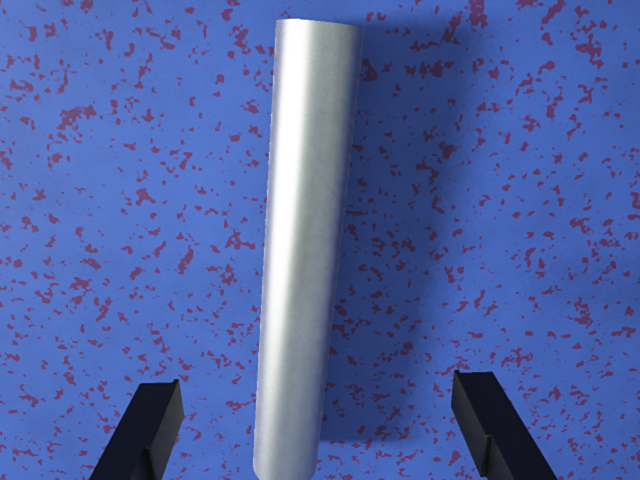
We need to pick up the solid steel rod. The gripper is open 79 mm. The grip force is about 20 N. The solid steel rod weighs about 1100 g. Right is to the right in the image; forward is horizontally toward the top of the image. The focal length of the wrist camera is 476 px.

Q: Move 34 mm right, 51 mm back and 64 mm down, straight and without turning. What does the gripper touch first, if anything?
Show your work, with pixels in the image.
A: Path of the gripper's tip: (317, 392) to (390, 394)
Height above the table: 80 mm to 16 mm
After 68 mm, a finger hits the solid steel rod at (284, 409).
Answer: The solid steel rod

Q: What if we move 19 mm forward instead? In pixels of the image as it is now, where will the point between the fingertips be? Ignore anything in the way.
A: (317, 336)

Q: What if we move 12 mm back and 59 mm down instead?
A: (314, 326)

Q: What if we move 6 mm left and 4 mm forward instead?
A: (298, 380)

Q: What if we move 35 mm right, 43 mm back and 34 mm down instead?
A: (405, 427)
